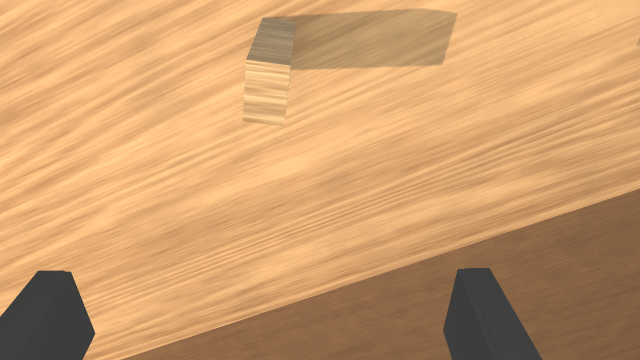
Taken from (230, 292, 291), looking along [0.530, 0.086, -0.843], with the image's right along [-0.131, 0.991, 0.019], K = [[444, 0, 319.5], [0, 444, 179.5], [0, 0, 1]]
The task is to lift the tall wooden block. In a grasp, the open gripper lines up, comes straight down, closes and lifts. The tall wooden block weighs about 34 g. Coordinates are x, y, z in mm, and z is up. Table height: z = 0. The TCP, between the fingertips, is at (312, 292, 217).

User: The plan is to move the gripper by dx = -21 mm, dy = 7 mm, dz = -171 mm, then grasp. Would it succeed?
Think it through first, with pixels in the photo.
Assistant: Open fingertips: (227, 31) and (388, 32)
Their height above the table: 45 mm
Way in: clear.
The fingers overlap it by 41 mm from their tips.
They only catch its edge, so the first finger pushes it aside.
Answer: No
